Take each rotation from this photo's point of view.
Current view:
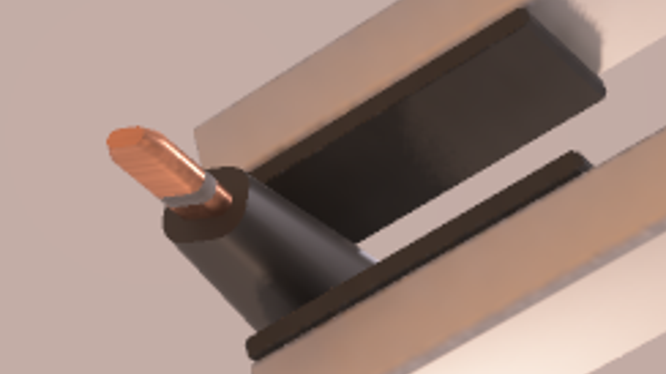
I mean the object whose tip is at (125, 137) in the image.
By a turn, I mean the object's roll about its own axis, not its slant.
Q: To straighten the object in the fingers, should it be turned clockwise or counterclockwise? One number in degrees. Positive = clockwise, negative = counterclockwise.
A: -23
